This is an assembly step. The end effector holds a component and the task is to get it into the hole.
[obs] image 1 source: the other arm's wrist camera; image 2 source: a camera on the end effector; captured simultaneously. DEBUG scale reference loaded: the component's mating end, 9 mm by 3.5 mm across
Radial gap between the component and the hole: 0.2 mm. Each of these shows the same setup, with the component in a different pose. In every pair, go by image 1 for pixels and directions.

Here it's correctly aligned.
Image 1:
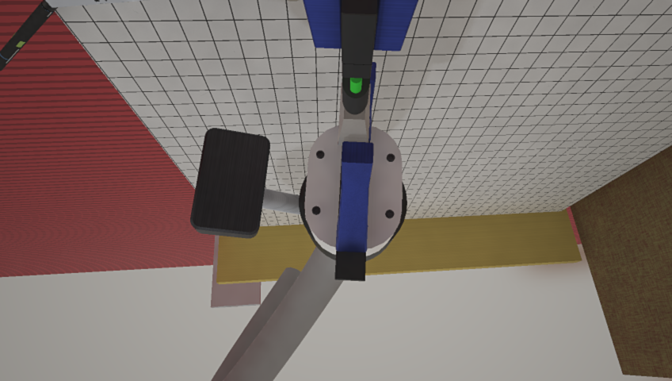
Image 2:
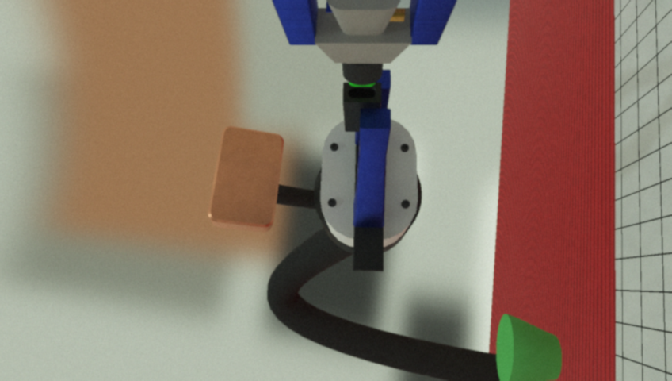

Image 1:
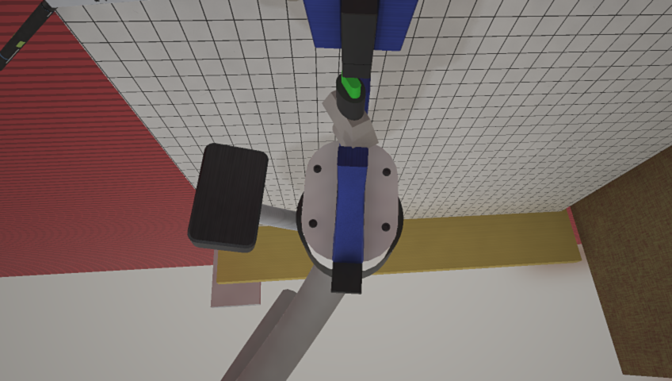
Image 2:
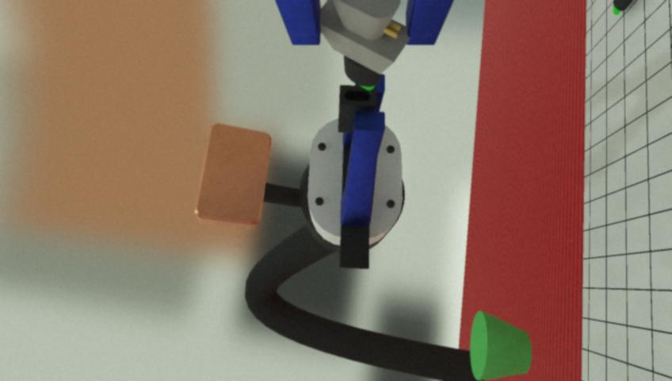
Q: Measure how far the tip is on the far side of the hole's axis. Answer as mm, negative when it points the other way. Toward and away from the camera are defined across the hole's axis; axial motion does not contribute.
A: 0.8
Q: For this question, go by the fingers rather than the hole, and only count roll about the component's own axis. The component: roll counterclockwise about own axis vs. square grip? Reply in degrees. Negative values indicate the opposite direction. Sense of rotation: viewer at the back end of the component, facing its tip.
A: -31
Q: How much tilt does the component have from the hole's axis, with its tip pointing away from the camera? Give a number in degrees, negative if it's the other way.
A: 4
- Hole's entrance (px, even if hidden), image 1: [357, 57]
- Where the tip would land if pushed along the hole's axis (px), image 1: [351, 54]

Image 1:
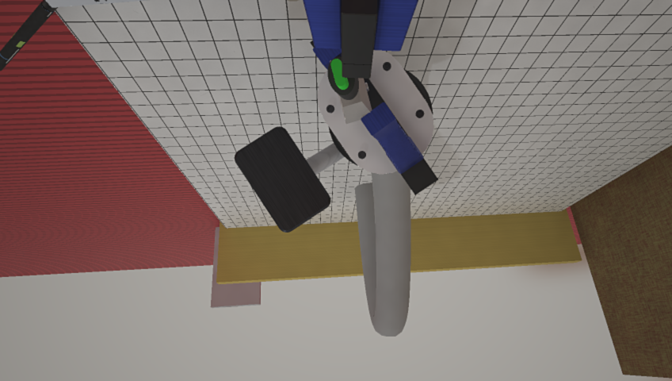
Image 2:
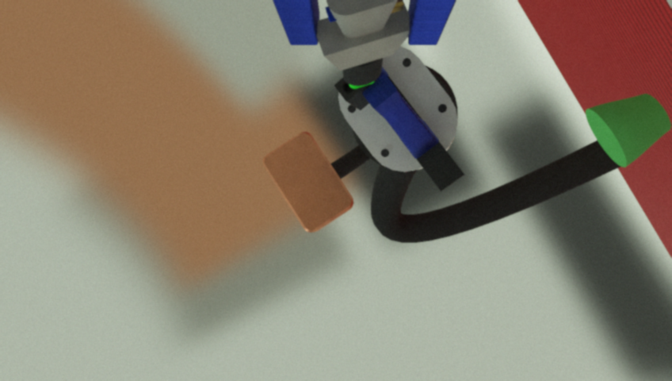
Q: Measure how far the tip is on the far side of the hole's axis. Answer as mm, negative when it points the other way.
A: 2.9
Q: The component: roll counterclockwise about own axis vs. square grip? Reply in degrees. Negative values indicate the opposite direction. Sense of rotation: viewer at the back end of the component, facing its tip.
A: 20
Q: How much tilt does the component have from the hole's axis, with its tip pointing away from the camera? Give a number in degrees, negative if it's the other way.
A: -22
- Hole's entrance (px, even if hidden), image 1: [357, 57]
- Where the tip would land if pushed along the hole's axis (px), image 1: [337, 48]
